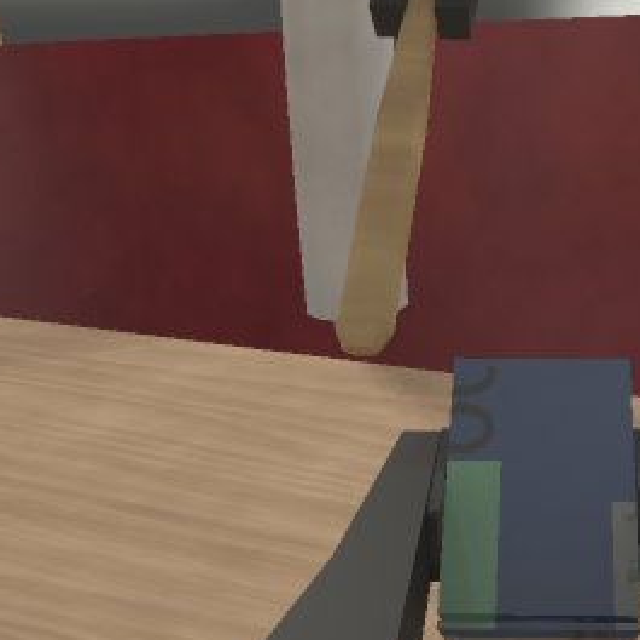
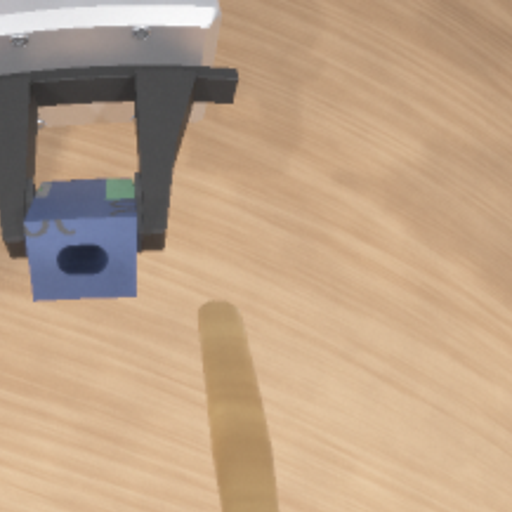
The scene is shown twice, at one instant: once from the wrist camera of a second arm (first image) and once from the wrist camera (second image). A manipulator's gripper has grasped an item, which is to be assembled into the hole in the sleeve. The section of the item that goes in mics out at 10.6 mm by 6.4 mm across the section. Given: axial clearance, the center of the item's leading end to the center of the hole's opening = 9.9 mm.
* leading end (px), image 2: (217,307)
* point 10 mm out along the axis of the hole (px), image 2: (80,276)
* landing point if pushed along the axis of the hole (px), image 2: (212,289)
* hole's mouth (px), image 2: (82,259)
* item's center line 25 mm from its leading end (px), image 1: (382,230)
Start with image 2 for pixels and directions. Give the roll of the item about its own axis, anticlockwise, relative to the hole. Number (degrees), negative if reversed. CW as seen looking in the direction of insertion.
0.0
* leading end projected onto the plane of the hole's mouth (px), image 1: (353,404)
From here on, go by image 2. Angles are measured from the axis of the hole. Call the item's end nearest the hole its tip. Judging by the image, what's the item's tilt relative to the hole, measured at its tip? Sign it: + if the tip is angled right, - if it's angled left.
2.9°
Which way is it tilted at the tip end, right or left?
right
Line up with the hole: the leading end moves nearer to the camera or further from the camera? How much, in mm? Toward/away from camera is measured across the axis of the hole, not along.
nearer, 12 mm
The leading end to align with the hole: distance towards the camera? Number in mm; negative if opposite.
12
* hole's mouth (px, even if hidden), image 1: (542,386)
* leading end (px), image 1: (360,350)
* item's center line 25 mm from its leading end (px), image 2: (227,363)
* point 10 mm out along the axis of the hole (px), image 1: (543,330)
